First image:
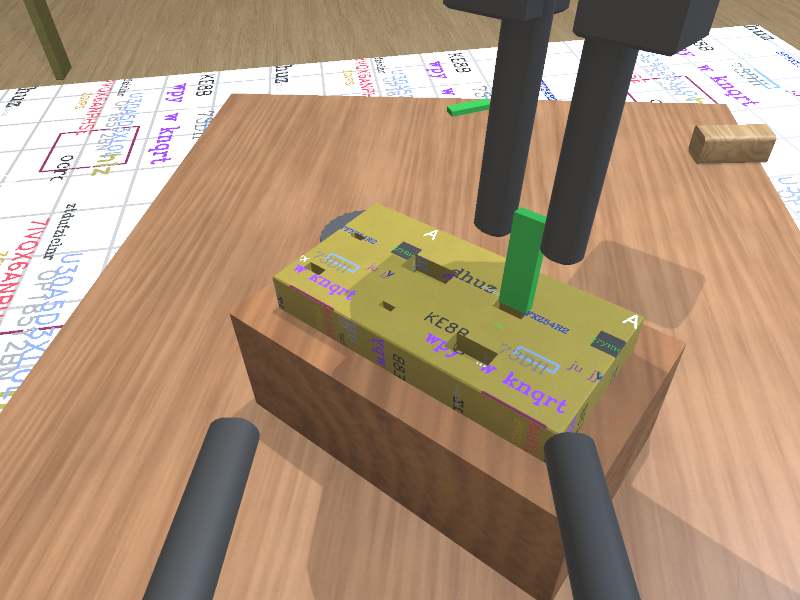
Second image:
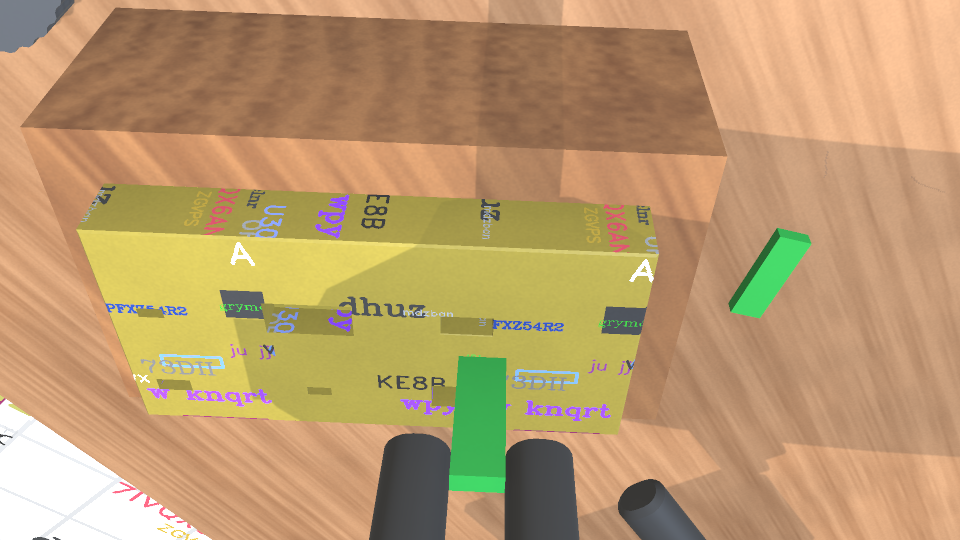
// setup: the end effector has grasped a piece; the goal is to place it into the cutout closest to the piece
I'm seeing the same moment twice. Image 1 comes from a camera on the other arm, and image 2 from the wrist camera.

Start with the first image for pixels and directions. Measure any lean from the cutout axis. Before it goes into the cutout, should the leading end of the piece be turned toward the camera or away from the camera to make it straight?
away

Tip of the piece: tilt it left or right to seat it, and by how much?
Right by 3°

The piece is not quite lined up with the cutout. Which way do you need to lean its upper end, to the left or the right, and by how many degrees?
To the left, 3°

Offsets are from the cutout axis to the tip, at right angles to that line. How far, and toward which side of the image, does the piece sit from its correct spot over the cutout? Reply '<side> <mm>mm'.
right 1mm

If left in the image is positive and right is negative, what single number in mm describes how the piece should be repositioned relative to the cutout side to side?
+1 mm

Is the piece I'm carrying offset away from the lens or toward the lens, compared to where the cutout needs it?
It's offset toward the lens.

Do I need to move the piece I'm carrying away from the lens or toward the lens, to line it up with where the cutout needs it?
I need to move it away from the lens.
